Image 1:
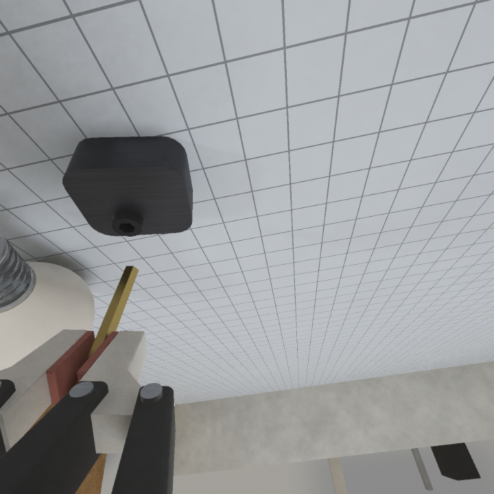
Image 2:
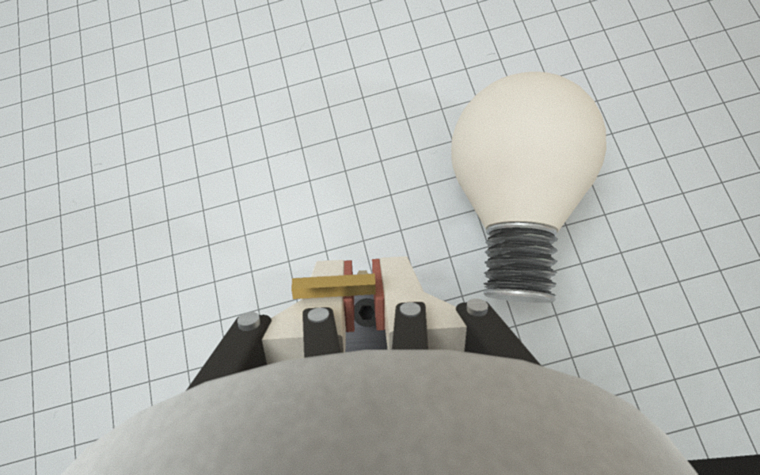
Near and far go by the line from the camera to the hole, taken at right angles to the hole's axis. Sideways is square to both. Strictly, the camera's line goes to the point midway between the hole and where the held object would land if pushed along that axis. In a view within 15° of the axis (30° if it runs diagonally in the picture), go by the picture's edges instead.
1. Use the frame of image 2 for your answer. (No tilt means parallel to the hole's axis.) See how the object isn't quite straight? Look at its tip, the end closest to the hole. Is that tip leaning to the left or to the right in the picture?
Left
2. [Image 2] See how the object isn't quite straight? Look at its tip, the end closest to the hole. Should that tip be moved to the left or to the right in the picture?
Right
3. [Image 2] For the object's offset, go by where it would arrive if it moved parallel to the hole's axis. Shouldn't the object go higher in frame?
No
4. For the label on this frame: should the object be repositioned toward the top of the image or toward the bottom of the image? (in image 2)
Bottom
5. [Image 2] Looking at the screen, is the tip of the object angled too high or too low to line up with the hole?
Too high
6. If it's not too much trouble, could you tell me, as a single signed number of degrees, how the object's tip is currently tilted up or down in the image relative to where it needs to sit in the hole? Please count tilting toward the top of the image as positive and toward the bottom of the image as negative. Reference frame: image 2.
+9°
